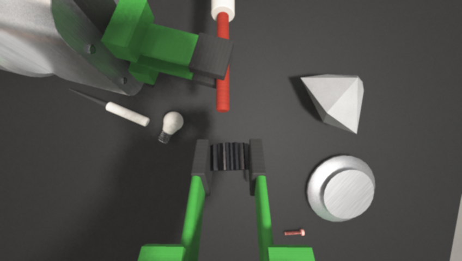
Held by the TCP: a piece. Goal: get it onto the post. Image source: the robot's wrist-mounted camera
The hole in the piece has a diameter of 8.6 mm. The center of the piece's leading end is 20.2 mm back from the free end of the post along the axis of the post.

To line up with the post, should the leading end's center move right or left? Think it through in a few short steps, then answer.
Leading end at (229, 145), post at (222, 111)
Gap along the axis ≈ 20.2 mm
Pushed straight on, it lands at (229, 110)
Its miss has a component of 6.8 px right
Scale that way ≈ 1.72 px/mm
Offset = 6.8 / 1.72 = 4.0 mm
Answer: left
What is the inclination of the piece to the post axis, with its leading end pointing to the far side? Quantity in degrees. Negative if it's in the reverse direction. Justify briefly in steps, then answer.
If it were straight, the piece would be seen about 82° from end-on
It's seen about 81° from end-on
Its tail end leans 82 - 81 = 1° to the near side, so its leading end points to the far side
Answer: 1
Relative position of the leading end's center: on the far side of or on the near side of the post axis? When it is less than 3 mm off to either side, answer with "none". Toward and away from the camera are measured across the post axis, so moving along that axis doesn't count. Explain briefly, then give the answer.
Leading end at (229, 145), post at (222, 111)
Gap along the axis ≈ 20.2 mm
Pushed straight on, it lands at (229, 110)
Its miss has a component of 0.2 px to the near side
Scale that way ≈ 0.53 px/mm
Offset = 0.2 / 0.53 = 0.4 mm
Answer: none
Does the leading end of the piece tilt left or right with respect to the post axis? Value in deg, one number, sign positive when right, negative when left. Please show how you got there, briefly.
Leading end at (229, 145)
10 mm back along its center line: (230, 163)
If it were straight, that would be at (229, 163)
The difference has a component of 0.6 px right
At about 1.83 px/mm, that's 0.6 / 1.83 = 0.3 mm
Its tail end leans asin(0.3 / 10) = 2° that way, so its leading end points left
Answer: -2
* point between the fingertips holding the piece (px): (229, 151)
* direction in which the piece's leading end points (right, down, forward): [-0.04, -0.97, 0.23]
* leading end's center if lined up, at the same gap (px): (222, 145)
